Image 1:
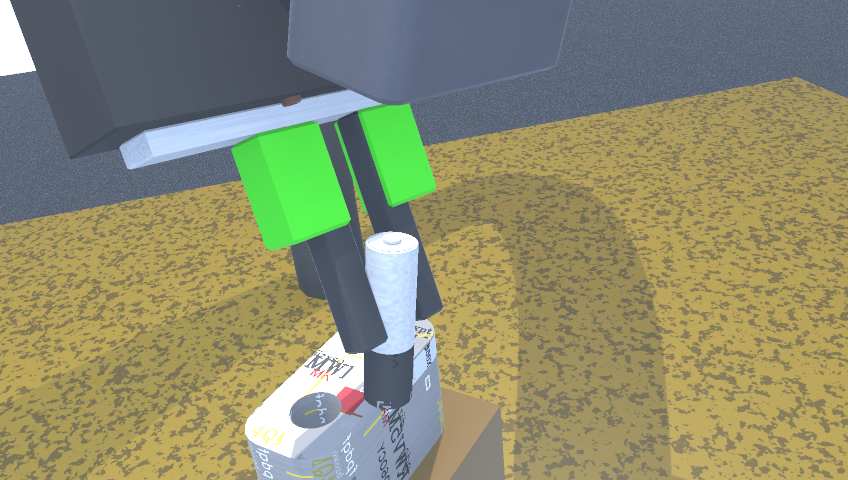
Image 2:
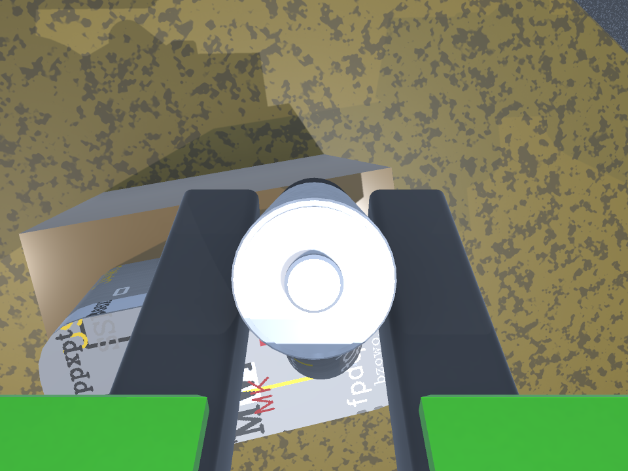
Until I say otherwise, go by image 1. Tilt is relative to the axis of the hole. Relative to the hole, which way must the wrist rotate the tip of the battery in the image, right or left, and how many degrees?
Right, 9 degrees
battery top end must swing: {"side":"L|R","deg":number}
{"side":"L","deg":9}
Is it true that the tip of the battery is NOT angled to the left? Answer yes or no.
no
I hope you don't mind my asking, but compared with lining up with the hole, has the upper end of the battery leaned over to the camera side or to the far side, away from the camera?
Far side
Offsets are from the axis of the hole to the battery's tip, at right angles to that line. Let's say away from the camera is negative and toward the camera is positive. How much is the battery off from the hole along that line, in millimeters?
+20.4 mm
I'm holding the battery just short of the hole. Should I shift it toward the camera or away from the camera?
I should shift it away from the camera.
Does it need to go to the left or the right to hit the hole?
left
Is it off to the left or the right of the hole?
right
